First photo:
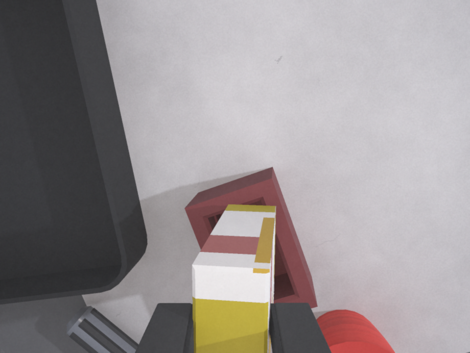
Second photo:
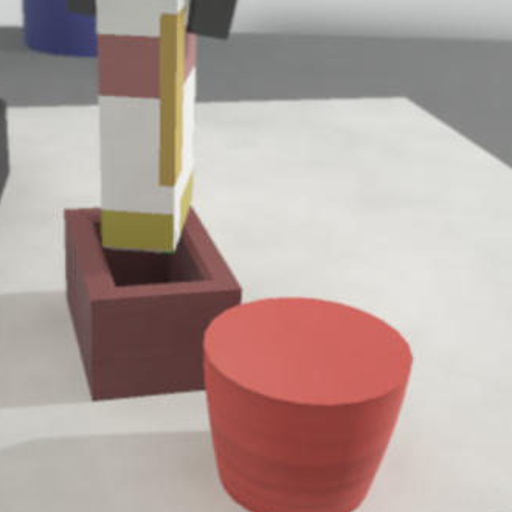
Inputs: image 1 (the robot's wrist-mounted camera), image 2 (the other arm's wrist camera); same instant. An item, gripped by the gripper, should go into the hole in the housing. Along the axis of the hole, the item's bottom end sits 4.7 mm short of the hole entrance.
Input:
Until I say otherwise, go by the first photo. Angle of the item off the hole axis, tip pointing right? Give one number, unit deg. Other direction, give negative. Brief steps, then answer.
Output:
Tip at (251, 250)
50 mm back along its center line: (237, 309)
If it were straight, that would be at (241, 311)
The difference has a component of 3.8 px left
At about 3.37 px/mm, that's 3.8 / 3.37 = 1.1 mm
Its tail end leans asin(1.1 / 50) = 1° that way, so its tip points right
Answer: 1
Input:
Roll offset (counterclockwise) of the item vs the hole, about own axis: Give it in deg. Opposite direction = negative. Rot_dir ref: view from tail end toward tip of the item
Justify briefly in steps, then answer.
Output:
Across its tip, its midline runs from (231, 249) to (272, 251)
Matched to the hole, that would run from (232, 256) to (271, 244)
So it's rolled about 21° clockwise
Answer: -21
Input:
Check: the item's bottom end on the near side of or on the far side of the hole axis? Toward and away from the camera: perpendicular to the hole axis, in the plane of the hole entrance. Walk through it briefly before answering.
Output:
The first photo: tip at (251, 250), hole at (251, 257)
The second photo: tip at (150, 224), hole at (146, 245)
Let g be the gap along the axis, d the offset away from the first photo's camera, and s the offset to the right in the first photo
s ≈ -0.4 mm
In the first photo it looks -2.8 mm out along the axis: 0.38 g + 0.93 d = -2.8
In the second photo it looks 6.3 mm out along the axis: 0.91 g - 0.4 d - 0.13 s = 6.3
Solving: g = 4.7 mm, d = -4.9 mm
Answer: near side
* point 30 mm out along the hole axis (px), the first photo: (246, 289)
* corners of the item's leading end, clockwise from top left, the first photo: (231, 206), (273, 207), (271, 294), (230, 291)
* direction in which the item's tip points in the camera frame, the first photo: [0.12, -0.17, 0.98]
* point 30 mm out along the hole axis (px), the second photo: (147, 145)
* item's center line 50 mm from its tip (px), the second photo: (150, 48)
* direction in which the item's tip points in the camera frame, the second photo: [-0.03, 0.89, 0.45]
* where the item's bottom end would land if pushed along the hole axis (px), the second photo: (149, 238)
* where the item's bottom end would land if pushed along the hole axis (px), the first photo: (252, 246)
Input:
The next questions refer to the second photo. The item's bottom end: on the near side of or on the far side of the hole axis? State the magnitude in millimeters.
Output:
far side, 4.8 mm
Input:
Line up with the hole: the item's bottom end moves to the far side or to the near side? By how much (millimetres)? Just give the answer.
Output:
near side, 4.8 mm
